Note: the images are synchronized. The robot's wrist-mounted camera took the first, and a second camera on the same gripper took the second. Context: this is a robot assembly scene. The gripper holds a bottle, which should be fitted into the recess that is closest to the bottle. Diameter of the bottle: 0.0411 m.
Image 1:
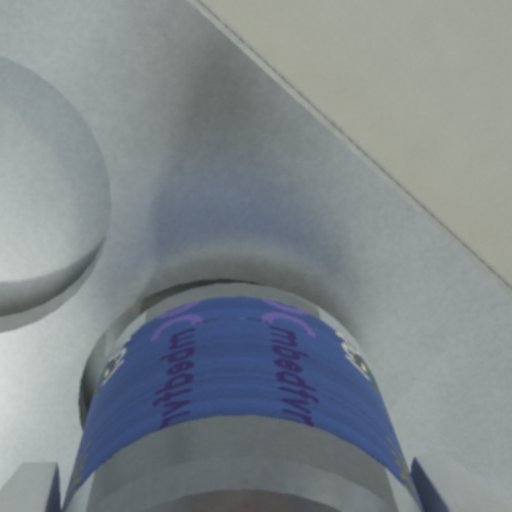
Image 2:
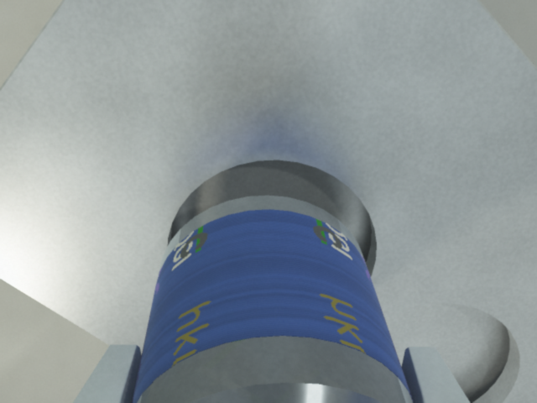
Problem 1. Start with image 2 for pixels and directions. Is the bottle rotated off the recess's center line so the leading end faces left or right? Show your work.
Leading end at (262, 278)
20 mm back along its center line: (267, 352)
If it were straight, that would be at (263, 347)
The difference has a component of 3.8 px right
At about 5.91 px/mm, that's 3.8 / 5.91 = 0.6 mm
Its tail end leans asin(0.6 / 20) = 2° that way, so its leading end points left
So: left

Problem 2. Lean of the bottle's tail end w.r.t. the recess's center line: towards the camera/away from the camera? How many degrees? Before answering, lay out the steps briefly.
Leading end at (262, 278)
20 mm back along its center line: (267, 352)
If it were straight, that would be at (263, 347)
The difference has a component of 5.3 px away from the camera
At about 4.51 px/mm, that's 5.3 / 4.51 = 1.2 mm
Its tail end leans asin(1.2 / 20) = 3° that way, so its leading end points towards the camera
So: away, 3°

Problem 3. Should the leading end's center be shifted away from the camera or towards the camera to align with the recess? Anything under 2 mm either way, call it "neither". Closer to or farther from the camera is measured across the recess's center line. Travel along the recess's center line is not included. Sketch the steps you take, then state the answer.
Image 2: leading end at (262, 278), recess at (272, 256)
Image 1: leading end at (235, 408), recess at (219, 408)
Let g be the gap along the axis, d the offset away from image 2's camera, and s the offset to the right in image 2
s ≈ -2.1 mm
In image 2 it looks 4.3 mm out along the axis: 0.54 g + 0.84 d + 0.01 s = 4.3
In image 1 it looks 0.2 mm out along the axis: 0.55 g - 0.84 d - 0.03 s = 0.2
Solving: g = 4.1 mm, d = 2.5 mm
So: towards

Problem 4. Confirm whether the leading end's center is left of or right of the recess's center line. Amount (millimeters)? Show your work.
Leading end at (262, 278), recess at (272, 256)
Gap along the axis ≈ 4.1 mm
Pushed straight in, it lands at (262, 267)
Its miss has a component of 10.2 px left
Scale that way ≈ 4.82 px/mm
Offset = 10.2 / 4.82 = 2.1 mm
So: left, 2.1 mm
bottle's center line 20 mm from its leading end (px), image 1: (238, 491)
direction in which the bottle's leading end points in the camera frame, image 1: [0.06, -0.27, 0.96]
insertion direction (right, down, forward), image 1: [0.03, -0.32, 0.95]
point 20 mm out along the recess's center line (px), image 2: (275, 319)
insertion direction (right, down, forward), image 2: [-0.02, -0.46, 0.89]
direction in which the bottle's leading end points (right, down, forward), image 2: [-0.05, -0.51, 0.86]
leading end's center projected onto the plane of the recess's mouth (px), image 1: (233, 393)

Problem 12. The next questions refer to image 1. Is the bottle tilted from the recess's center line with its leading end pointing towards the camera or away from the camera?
away
